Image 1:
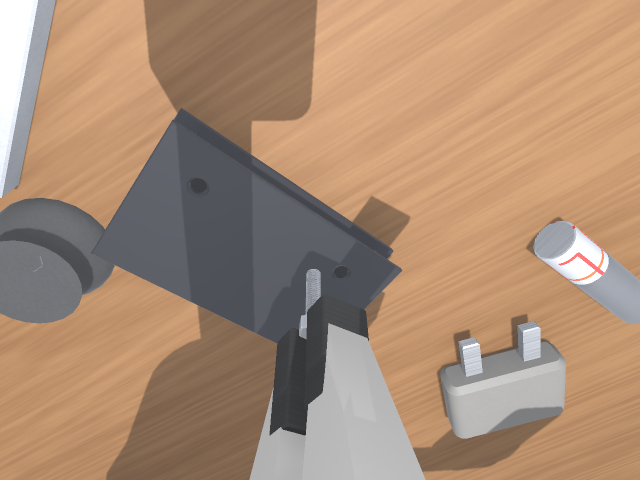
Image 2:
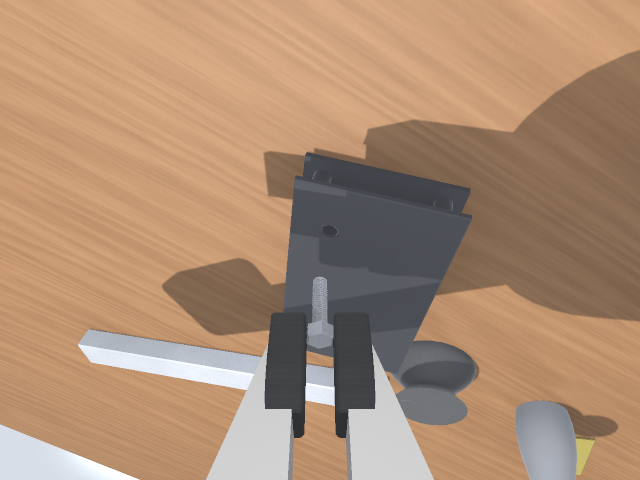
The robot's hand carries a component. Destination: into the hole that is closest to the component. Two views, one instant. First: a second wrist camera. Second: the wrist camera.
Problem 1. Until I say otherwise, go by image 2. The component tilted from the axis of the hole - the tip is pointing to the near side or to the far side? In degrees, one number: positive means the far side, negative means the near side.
3.5
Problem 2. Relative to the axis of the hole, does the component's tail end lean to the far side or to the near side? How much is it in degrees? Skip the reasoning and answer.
near side, 3.5°
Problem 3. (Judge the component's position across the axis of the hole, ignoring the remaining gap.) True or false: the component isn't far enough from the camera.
False
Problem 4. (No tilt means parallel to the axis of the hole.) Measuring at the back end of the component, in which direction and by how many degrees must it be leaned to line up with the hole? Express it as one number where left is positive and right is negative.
+12.0°
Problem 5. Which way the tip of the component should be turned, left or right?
It should be turned to the right.
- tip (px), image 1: (313, 273)
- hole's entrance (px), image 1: (341, 273)
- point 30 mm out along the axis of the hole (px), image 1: (359, 346)
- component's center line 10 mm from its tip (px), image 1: (313, 302)
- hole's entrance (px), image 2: (329, 233)
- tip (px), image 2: (319, 281)
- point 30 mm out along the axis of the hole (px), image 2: (301, 321)
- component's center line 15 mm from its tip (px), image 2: (319, 325)
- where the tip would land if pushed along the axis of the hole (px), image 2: (326, 260)
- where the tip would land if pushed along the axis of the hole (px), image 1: (311, 257)
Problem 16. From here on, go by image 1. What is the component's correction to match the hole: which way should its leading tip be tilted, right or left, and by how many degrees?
Left, 7.3 degrees
